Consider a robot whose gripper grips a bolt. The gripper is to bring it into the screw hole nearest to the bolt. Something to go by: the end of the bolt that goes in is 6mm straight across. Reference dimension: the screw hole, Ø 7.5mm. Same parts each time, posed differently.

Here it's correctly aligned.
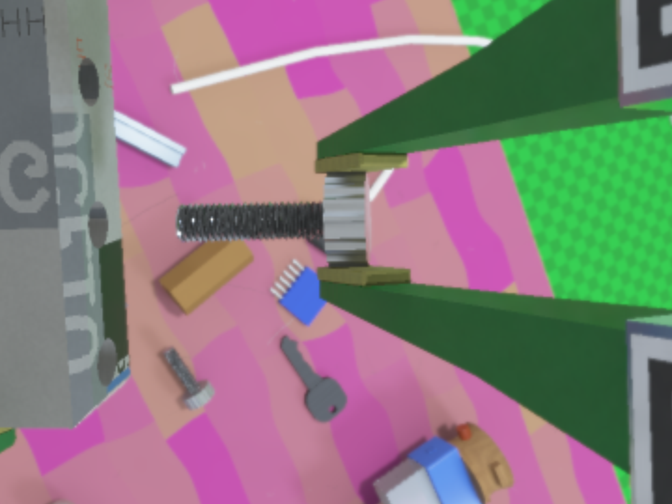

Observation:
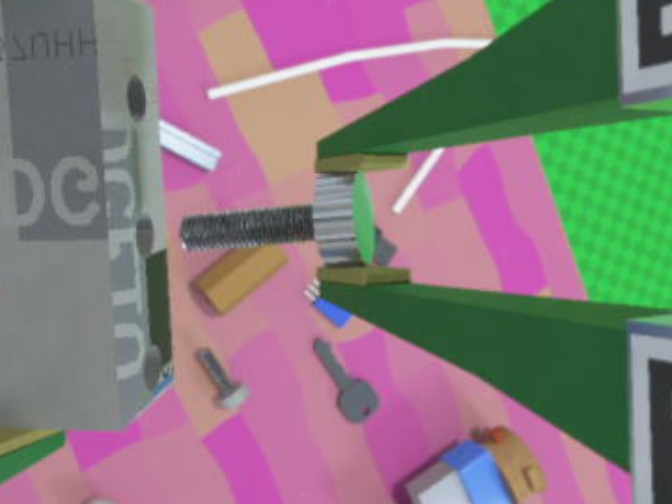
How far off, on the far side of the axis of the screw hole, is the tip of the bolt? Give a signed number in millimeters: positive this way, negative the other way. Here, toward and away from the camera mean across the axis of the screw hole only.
-2
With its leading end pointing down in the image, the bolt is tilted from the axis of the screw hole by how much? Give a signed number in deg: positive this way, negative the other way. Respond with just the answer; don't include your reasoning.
4
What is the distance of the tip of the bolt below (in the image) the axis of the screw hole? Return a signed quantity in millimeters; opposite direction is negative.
0
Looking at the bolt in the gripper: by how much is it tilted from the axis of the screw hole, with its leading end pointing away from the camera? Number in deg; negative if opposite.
6

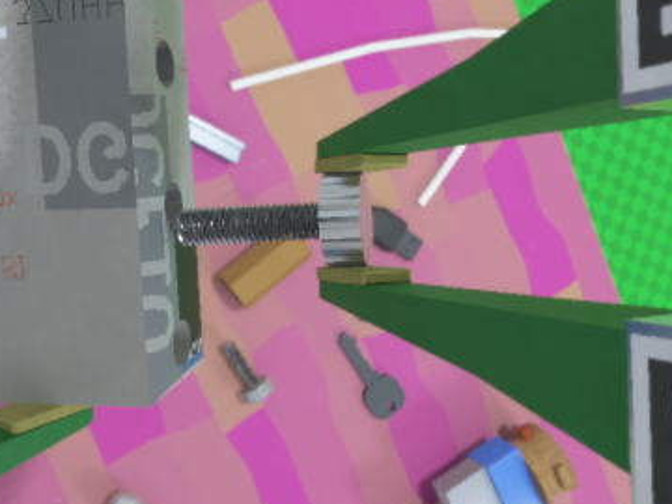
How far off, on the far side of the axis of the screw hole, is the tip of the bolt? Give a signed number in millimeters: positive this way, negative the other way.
-1
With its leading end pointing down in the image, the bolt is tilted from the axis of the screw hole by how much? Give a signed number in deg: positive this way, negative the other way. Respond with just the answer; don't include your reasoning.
1
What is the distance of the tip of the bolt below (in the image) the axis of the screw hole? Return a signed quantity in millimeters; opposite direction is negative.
3
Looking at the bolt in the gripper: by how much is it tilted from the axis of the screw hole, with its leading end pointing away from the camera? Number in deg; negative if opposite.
0

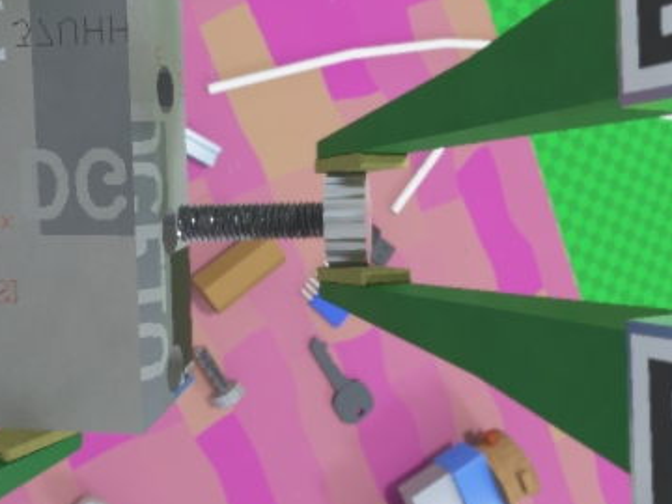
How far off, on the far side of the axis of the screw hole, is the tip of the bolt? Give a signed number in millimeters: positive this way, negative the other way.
-2
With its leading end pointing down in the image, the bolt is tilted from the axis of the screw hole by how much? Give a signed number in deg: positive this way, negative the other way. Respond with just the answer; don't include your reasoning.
1
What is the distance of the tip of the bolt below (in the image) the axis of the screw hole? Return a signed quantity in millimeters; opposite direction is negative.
-1
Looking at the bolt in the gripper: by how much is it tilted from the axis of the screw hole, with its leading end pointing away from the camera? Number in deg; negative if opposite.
-1

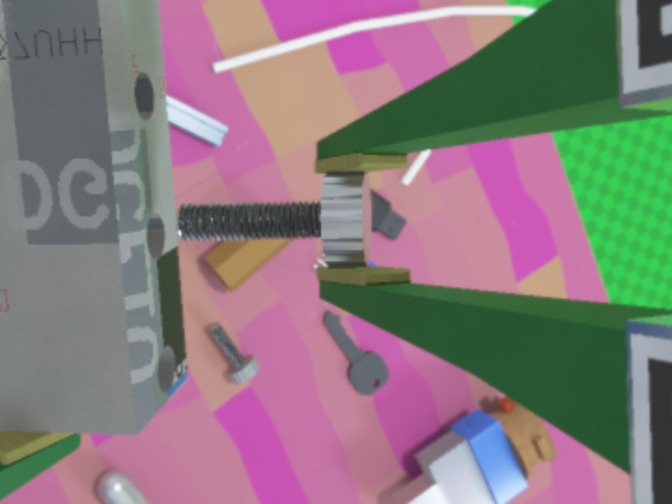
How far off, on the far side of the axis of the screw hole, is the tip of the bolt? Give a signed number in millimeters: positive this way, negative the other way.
-2
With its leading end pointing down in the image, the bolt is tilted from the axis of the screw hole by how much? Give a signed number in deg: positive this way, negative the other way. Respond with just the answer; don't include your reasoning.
0
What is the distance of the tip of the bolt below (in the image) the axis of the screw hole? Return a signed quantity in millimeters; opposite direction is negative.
-2
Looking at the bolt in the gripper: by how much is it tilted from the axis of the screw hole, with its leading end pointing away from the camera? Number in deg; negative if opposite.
-1

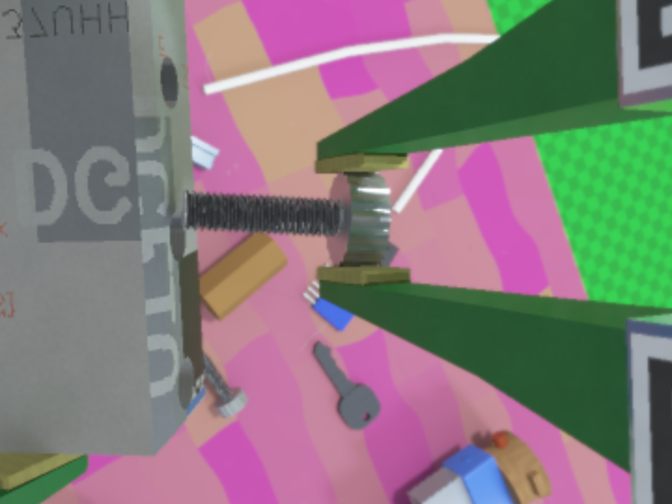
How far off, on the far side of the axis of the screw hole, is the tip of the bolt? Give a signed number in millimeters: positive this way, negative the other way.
-2
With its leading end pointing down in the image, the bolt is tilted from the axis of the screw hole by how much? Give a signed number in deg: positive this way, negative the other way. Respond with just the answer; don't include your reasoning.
-4
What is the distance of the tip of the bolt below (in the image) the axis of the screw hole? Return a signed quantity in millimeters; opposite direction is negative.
-4
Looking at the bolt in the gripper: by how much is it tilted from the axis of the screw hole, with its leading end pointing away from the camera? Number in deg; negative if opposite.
-22

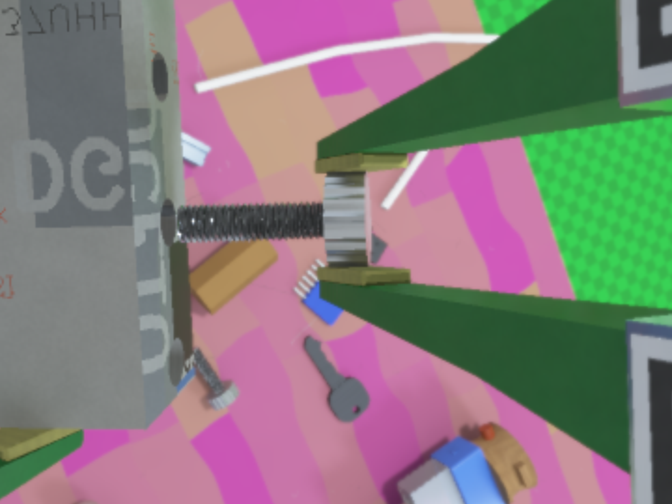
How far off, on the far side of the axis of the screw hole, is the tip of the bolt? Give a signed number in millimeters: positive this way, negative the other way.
0
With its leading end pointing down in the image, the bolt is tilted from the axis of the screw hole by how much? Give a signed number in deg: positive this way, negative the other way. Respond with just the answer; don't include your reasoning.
0
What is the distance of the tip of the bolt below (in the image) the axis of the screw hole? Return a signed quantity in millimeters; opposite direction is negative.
0
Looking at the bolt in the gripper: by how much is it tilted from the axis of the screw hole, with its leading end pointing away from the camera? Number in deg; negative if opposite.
0

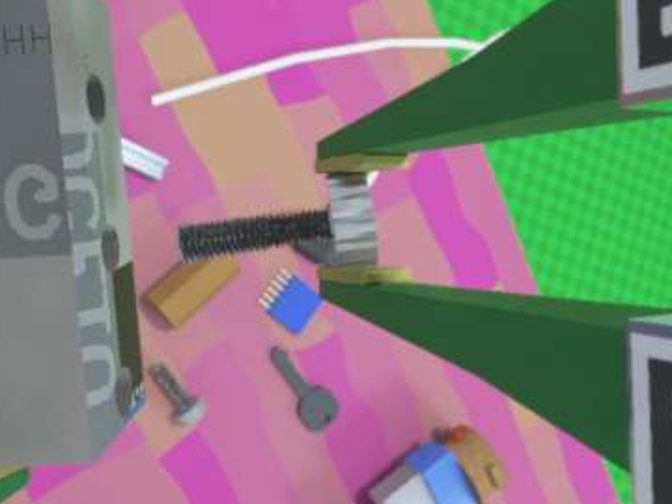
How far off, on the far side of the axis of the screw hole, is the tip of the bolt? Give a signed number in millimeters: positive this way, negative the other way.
1
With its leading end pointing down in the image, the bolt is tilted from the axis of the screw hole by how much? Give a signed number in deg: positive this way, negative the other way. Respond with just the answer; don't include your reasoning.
5
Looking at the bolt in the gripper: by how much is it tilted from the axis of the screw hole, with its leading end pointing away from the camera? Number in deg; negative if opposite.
-5
